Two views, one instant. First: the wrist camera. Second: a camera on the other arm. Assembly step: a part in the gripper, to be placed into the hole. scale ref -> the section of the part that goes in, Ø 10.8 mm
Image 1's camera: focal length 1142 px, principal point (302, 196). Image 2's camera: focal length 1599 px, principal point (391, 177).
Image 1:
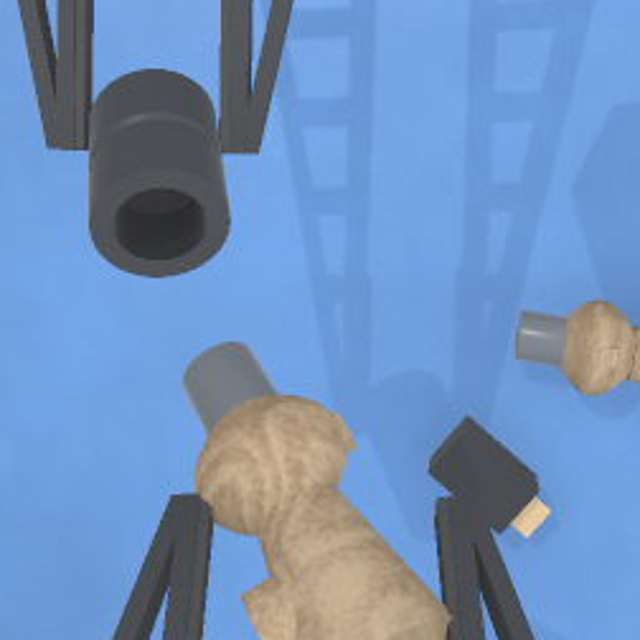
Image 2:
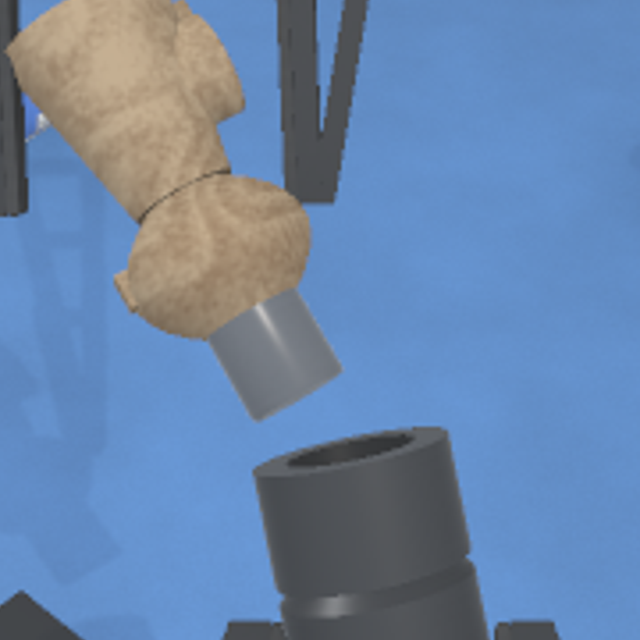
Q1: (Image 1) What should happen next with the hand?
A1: Swing the part's tail end 19 degrees left and 8 degrees closer to the camera, pivoting on its tip. Move the part 6 mm left and 24 mm closer to the camera. Then slide it straight in.
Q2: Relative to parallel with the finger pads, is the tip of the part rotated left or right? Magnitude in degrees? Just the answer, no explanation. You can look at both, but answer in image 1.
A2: left, 28 degrees
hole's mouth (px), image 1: (160, 225)
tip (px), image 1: (216, 367)
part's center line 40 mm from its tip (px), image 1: (361, 625)
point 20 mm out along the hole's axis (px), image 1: (168, 340)
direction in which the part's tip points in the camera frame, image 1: [-0.46, -0.65, 0.61]
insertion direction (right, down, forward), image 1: [-0.14, -0.62, 0.77]
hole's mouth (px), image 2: (350, 450)
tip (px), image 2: (299, 397)
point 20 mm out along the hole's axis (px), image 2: (306, 227)
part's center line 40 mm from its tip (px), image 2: (111, 70)
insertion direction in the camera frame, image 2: [0.20, 0.98, -0.02]
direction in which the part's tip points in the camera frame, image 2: [0.51, 0.85, -0.14]
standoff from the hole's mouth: 3 mm
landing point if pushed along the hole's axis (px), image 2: (305, 425)
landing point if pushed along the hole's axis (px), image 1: (215, 352)
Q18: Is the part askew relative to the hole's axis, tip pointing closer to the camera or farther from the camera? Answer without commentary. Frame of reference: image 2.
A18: closer
